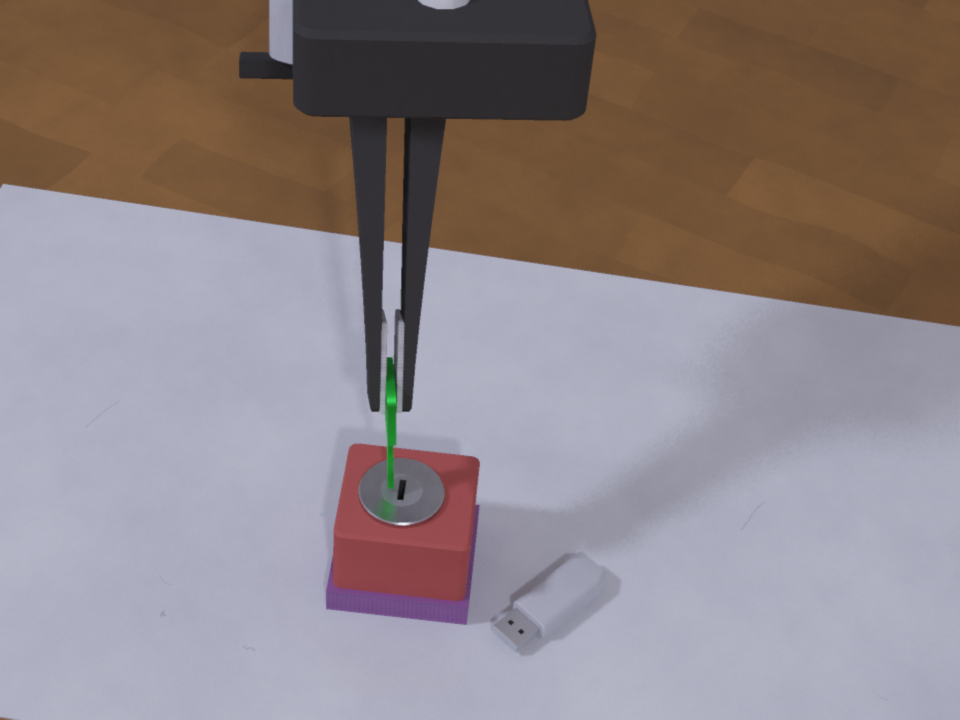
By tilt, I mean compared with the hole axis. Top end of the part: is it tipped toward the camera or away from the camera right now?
away

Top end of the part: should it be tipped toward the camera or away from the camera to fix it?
toward

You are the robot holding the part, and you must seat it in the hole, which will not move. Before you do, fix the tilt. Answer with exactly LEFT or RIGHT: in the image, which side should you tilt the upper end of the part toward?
RIGHT

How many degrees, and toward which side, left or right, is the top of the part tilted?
2 degrees, left

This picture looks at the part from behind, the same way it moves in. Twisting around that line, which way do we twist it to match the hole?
Clockwise.

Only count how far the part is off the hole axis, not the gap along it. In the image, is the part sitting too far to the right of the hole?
No

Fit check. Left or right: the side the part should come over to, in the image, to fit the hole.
Right

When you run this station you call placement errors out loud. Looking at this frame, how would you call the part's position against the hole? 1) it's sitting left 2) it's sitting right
1
